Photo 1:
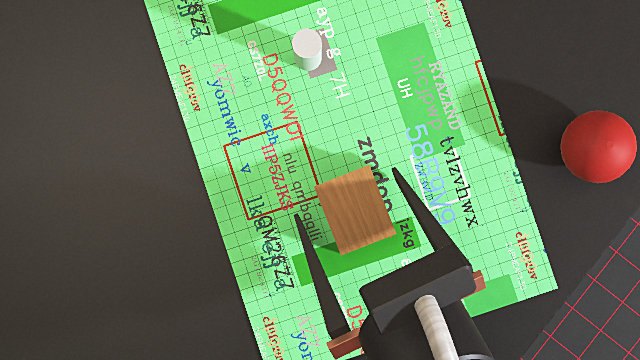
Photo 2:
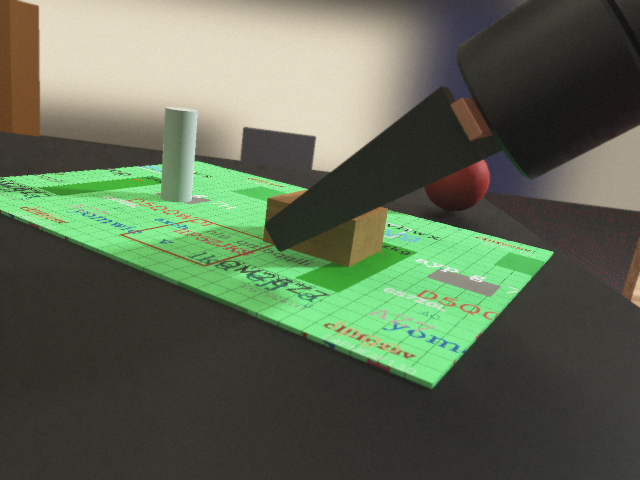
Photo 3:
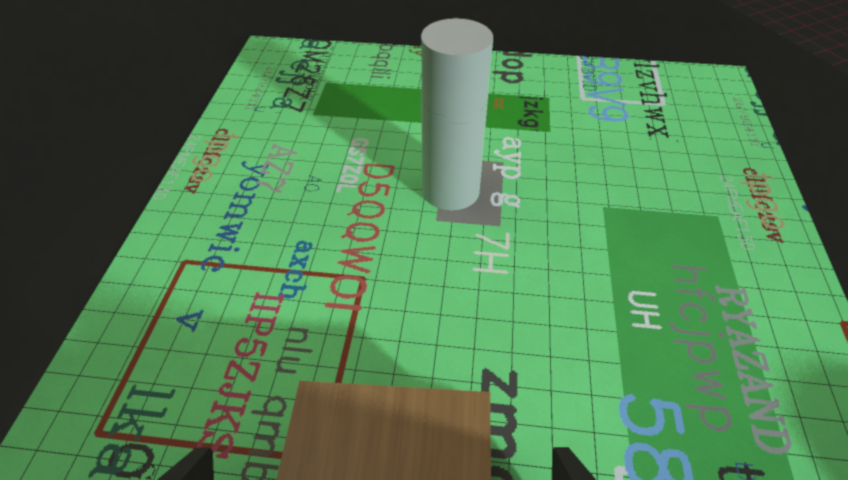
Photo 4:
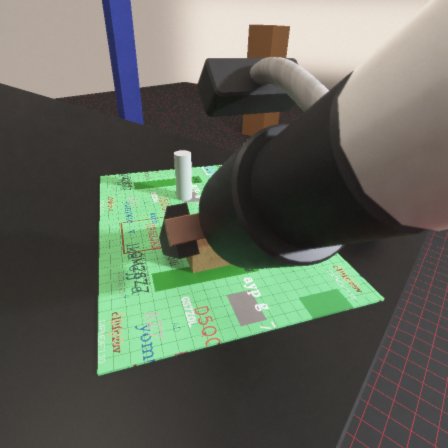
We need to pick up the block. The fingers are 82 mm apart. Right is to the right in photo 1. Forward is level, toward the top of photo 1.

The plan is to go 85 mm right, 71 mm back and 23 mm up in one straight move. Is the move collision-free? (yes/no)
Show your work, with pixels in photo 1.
Path of the gripper's tip: (346, 196) to (457, 287)
Height above the table: 11 mm to 34 mm
After 41 mm, a finger hits the block at (340, 254).
Answer: no
